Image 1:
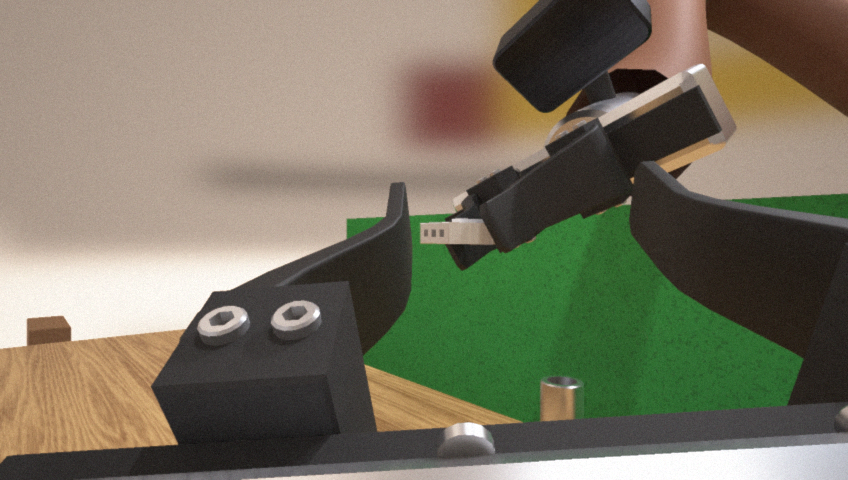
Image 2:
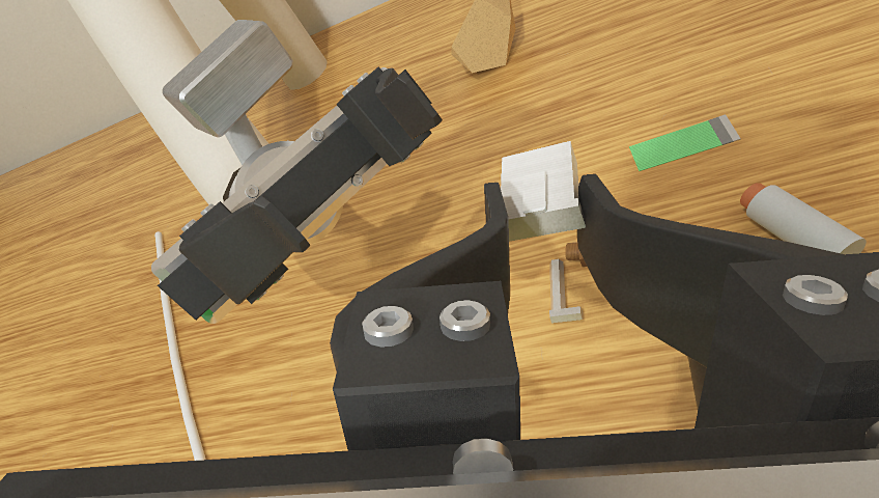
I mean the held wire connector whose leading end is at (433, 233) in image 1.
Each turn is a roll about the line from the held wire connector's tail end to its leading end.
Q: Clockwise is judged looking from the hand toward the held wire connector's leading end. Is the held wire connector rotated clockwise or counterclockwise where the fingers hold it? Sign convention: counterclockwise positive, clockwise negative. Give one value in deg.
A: 20

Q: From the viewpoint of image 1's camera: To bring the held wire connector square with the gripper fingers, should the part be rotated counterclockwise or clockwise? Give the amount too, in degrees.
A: counterclockwise, 20°
